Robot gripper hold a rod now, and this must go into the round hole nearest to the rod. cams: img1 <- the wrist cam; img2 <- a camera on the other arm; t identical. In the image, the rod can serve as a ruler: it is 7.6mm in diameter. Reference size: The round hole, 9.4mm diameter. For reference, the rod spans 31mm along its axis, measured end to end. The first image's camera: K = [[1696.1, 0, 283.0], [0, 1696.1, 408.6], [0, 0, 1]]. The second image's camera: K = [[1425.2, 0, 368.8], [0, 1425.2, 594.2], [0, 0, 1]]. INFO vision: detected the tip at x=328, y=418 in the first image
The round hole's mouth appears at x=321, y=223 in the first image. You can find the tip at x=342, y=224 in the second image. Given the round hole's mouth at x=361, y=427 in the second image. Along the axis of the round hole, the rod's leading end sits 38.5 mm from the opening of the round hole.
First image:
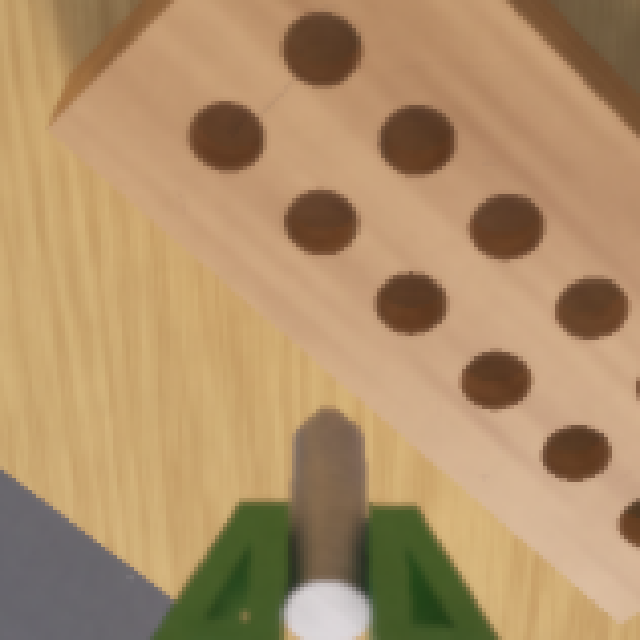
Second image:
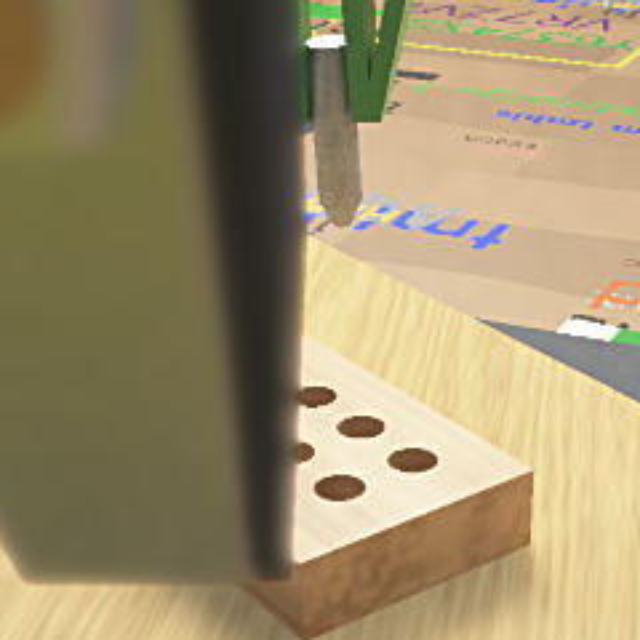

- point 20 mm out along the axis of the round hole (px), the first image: x=312, y=308
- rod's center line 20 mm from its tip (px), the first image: x=327, y=539
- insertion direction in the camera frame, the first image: [0.07, -0.57, 0.82]
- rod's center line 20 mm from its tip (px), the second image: x=333, y=107
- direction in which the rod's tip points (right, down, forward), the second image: [0.06, 0.83, 0.56]
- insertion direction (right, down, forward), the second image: [0.02, 0.82, 0.57]
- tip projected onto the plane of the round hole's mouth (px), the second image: x=348, y=420
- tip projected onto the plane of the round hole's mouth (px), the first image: x=344, y=239
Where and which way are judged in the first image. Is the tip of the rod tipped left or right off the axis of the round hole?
left
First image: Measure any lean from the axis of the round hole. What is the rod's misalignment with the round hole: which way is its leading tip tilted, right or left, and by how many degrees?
Left, 3 degrees
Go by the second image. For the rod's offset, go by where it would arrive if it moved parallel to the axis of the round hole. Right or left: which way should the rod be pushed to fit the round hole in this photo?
It should be pushed to the right.
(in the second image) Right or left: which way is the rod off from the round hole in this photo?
It's off to the left.
